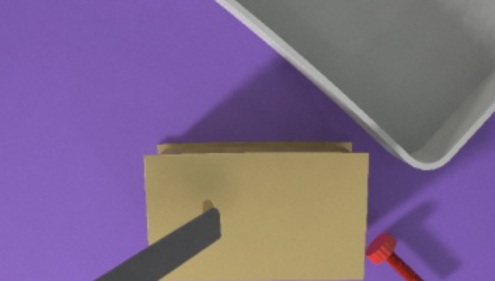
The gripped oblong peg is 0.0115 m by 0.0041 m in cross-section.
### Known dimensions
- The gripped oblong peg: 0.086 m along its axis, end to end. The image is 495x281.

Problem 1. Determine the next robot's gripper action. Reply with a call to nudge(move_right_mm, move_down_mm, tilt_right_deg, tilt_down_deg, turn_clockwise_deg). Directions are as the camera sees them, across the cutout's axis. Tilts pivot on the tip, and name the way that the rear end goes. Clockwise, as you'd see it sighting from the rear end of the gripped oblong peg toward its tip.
nudge(-4.0, 3.5, 31, -9, -1)
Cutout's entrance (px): (208, 215)
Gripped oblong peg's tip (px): (215, 223)
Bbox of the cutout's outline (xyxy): [202, 199, 214, 229]
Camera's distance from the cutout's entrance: 23.8 cm
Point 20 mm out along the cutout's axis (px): (205, 227)
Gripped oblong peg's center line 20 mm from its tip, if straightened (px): (212, 238)
